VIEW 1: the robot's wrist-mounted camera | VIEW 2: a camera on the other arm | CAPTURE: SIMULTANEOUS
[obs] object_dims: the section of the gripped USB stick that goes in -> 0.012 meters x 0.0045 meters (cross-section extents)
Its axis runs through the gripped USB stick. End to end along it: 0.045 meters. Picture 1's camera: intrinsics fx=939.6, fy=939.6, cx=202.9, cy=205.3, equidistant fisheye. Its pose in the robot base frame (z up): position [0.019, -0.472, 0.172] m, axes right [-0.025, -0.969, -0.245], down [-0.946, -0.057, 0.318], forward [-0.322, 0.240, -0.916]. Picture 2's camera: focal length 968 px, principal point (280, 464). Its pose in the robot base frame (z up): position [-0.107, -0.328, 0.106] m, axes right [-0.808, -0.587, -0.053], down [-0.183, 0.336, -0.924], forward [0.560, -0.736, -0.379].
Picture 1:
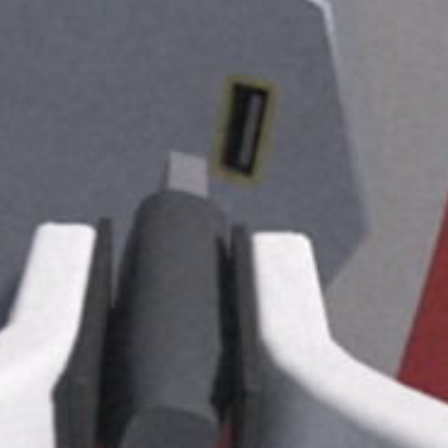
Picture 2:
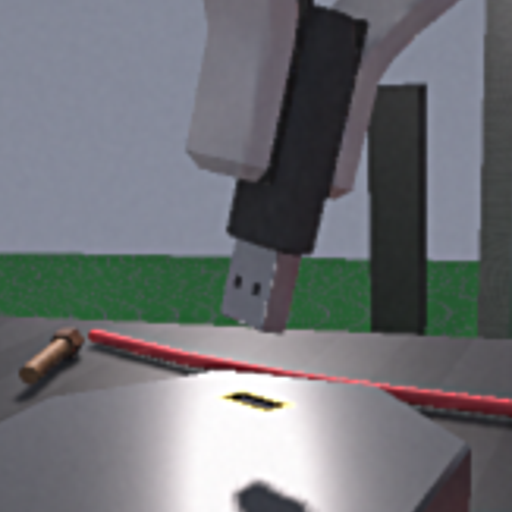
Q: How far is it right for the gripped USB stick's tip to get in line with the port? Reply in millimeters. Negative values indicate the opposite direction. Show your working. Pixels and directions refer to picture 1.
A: Tip at (173, 197), port at (242, 130)
Gap along the axis ≈ 14.8 mm
Pushed straight in, it lands at (203, 163)
Its miss has a component of 38.7 px left
Scale that way ≈ 7.34 px/mm
Offset = 38.7 / 7.34 = 5.3 mm
=> 5.3
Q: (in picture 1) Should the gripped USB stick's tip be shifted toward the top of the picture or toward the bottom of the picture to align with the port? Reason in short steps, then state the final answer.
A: Tip at (173, 197), port at (242, 130)
Gap along the axis ≈ 14.8 mm
Pushed straight in, it lands at (203, 163)
Its miss has a component of 35.5 px toward the bottom of the picture
Scale that way ≈ 7.24 px/mm
Offset = 35.5 / 7.24 = 4.9 mm
=> up
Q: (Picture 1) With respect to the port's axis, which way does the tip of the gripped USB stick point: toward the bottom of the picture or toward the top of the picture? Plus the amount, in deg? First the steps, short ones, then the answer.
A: Tip at (173, 197)
30 mm back along its center line: (167, 346)
If it were straight, that would be at (83, 299)
The difference has a component of 44.1 px toward the bottom of the picture
At about 9.74 px/mm, that's 44.1 / 9.74 = 4.5 mm
Its back end leans asin(4.5 / 30) = 9° that way, so its tip points toward the top of the picture
=> up, 9°
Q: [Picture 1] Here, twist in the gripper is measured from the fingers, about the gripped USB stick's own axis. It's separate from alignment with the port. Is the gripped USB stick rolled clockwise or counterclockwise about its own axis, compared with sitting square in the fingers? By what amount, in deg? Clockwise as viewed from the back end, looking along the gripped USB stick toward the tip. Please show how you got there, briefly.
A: Across its tip, its midline runs from (155, 192) to (191, 202)
Square in the fingers, that would run from (154, 196) to (192, 198)
So it's rolled about 15° clockwise
=> clockwise, 15°
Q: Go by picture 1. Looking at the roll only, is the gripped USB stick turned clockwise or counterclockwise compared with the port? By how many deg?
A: clockwise, 9°
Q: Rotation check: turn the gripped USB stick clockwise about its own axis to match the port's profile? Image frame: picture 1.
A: no
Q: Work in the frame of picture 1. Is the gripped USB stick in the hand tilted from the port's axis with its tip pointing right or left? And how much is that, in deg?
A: left, 15°
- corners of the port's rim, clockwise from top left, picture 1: (233, 81), (269, 89), (252, 178), (216, 169)
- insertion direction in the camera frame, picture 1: [0.25, -0.32, 0.92]
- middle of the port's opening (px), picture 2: (254, 401)
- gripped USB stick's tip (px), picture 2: (251, 324)
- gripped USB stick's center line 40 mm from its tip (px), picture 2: (311, 49)
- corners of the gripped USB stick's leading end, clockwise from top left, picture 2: (219, 313), (243, 316), (284, 335), (260, 332)
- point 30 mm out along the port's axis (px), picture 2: (241, 216)
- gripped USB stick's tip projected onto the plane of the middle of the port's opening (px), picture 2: (257, 415)
